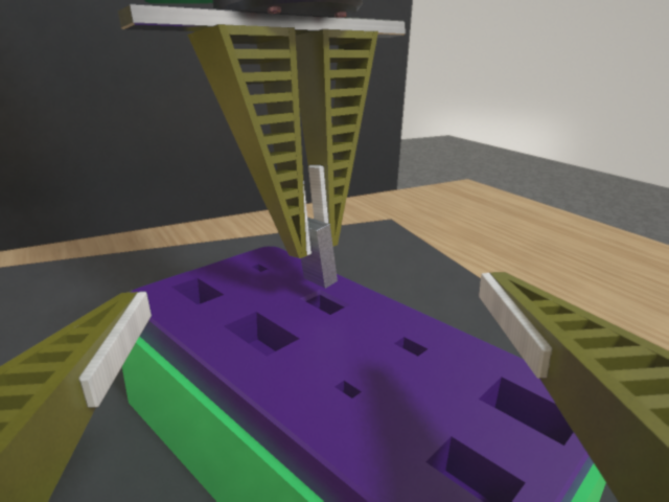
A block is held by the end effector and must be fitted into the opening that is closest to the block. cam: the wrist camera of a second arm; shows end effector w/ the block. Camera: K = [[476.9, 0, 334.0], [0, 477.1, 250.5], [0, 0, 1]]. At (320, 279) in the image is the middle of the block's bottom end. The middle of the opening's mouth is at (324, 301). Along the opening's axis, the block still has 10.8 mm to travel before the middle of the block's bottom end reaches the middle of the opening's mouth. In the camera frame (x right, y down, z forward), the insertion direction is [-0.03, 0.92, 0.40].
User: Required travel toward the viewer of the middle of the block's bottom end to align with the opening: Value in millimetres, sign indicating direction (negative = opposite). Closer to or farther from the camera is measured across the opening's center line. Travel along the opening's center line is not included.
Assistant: 2.3

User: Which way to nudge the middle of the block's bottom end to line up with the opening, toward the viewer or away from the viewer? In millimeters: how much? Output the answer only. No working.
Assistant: 2.3 mm toward

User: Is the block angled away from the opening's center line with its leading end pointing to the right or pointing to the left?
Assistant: Right

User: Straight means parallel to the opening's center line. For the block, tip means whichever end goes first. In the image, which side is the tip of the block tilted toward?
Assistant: Right
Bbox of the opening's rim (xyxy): [304, 291, 345, 312]
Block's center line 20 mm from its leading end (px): (314, 243)
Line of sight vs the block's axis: 59°
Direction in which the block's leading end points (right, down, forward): [0.12, 0.88, 0.46]
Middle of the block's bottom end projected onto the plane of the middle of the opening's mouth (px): (320, 299)
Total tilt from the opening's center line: 9°
